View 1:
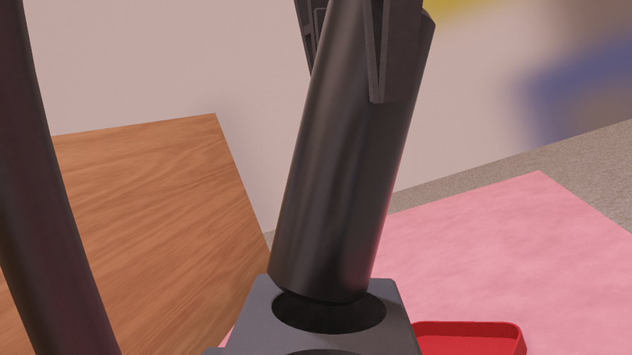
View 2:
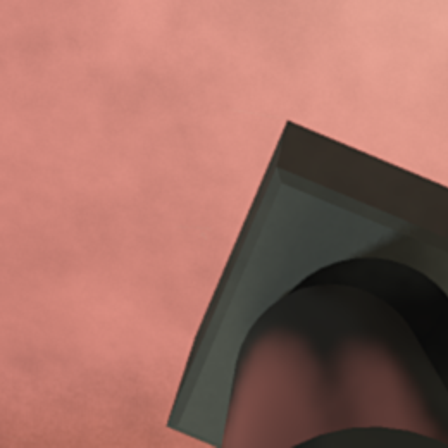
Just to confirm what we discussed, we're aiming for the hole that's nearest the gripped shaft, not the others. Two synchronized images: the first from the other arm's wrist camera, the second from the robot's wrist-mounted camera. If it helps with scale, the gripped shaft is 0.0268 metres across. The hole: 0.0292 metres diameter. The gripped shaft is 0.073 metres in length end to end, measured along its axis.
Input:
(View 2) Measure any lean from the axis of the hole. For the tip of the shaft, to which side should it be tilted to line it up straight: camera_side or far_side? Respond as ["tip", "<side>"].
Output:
["tip", "camera_side"]

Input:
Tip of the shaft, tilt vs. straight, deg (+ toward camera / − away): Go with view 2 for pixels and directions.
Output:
-11°

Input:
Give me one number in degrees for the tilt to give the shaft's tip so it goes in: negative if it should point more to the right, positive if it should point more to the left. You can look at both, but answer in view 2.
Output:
-3°

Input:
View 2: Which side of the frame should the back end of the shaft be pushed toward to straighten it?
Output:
Left

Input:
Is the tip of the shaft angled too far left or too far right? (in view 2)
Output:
Too far left

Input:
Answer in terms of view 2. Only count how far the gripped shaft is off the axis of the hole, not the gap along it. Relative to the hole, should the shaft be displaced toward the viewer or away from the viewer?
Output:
Toward the viewer

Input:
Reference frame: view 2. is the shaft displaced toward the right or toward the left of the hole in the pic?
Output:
toward the left

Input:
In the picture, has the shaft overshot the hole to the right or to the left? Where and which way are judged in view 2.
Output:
It has overshot to the left.
